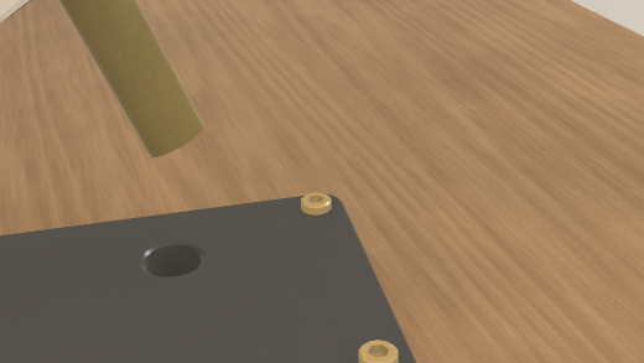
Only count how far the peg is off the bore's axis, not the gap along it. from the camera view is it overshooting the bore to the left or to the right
to the right
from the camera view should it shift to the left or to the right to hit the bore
to the left
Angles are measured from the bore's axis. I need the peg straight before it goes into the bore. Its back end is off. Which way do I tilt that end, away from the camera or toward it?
Toward the camera.
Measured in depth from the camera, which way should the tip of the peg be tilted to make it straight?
Away from the camera
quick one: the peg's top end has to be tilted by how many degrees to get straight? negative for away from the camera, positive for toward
+10°
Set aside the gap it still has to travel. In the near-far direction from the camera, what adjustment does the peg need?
Move it nearer the camera.
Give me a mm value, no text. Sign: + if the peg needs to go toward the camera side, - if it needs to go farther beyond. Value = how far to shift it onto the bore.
4.0
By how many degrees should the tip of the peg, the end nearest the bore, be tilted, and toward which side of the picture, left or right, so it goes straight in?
21° to the left
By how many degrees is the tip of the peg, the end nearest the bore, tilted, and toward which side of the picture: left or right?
21° to the right
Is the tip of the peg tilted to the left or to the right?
The tip is tilted to the right.
